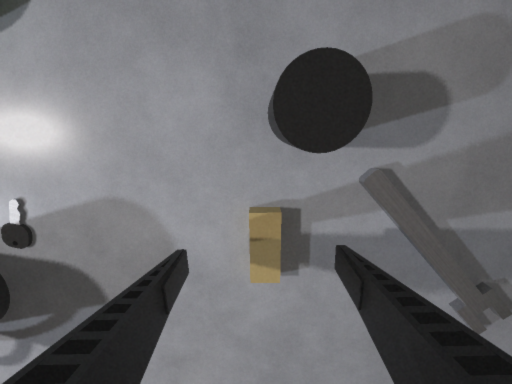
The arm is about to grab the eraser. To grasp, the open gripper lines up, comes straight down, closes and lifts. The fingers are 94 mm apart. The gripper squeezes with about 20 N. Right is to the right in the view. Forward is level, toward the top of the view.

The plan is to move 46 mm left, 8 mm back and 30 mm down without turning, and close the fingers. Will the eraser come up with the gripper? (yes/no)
no

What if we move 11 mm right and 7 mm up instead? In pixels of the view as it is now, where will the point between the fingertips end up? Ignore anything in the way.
(279, 265)

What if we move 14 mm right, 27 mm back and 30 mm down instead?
(278, 269)
